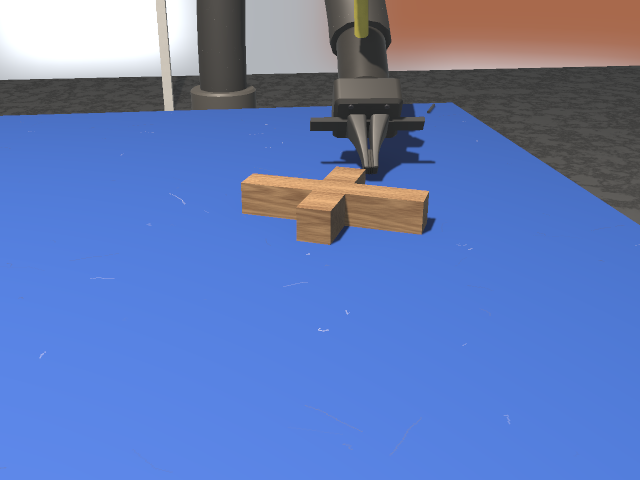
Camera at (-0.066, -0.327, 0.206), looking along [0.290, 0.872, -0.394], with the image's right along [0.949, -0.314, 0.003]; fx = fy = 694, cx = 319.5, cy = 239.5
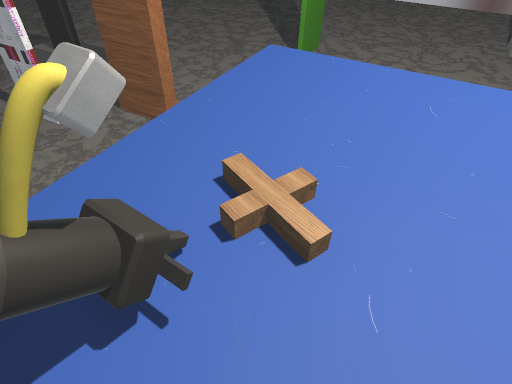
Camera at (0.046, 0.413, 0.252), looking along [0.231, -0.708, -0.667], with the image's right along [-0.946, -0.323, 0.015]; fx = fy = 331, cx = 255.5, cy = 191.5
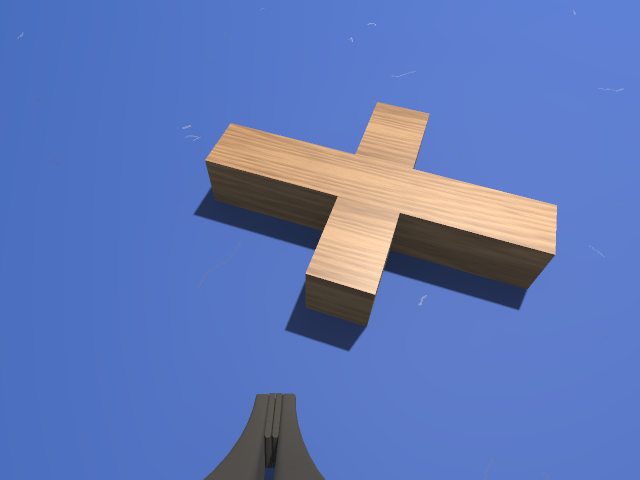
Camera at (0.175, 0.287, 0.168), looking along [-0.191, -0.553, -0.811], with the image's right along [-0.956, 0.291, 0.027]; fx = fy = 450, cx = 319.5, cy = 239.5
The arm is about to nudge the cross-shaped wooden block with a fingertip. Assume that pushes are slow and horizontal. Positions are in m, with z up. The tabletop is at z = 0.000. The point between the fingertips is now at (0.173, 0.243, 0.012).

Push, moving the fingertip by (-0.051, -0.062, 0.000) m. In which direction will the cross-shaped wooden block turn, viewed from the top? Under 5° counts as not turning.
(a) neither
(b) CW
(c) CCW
a
